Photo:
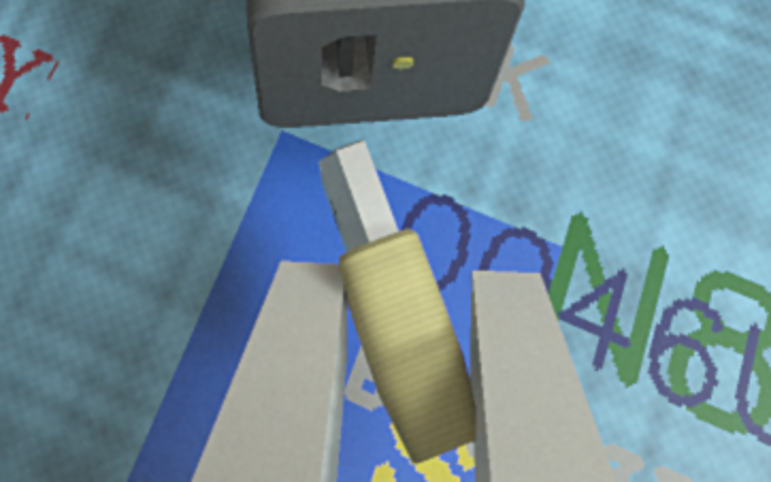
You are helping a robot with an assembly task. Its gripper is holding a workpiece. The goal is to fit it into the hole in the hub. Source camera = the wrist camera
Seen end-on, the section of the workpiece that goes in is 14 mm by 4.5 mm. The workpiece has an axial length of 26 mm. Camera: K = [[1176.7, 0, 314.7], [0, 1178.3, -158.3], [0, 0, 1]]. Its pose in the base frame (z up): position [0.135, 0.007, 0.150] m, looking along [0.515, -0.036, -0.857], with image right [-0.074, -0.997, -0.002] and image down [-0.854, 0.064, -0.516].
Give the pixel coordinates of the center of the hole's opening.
(347, 65)
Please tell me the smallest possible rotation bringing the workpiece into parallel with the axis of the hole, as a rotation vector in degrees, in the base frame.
[0, 3, -15]
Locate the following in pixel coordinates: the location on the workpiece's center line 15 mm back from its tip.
(398, 321)
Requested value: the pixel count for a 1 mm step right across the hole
10.5
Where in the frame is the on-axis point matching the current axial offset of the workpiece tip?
(354, 143)
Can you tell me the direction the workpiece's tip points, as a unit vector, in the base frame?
[0.96, 0.27, 0.05]
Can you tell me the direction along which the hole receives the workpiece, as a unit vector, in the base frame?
[1.00, 0.00, 0.00]
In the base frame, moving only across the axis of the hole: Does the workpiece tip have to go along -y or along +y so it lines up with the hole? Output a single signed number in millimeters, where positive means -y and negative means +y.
1
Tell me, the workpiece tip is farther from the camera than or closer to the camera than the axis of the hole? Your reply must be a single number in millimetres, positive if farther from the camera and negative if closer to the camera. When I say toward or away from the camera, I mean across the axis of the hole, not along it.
6
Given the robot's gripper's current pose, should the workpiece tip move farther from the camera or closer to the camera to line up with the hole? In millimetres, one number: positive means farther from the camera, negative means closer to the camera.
-6
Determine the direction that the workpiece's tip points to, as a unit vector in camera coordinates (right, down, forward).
[-0.34, -0.83, 0.45]
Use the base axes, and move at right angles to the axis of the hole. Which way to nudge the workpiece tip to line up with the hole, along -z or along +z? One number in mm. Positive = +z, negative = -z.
6
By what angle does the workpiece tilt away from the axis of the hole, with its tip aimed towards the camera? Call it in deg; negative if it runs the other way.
3
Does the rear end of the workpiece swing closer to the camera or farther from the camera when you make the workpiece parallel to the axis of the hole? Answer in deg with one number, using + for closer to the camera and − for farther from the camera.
3
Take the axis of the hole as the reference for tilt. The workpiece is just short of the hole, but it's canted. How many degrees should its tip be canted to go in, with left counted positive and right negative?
-15°
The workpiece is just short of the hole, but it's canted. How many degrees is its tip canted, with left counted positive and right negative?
+15°
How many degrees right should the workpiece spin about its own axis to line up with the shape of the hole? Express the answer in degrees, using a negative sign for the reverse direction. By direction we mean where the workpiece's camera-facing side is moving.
3
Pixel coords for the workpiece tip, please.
(341, 163)
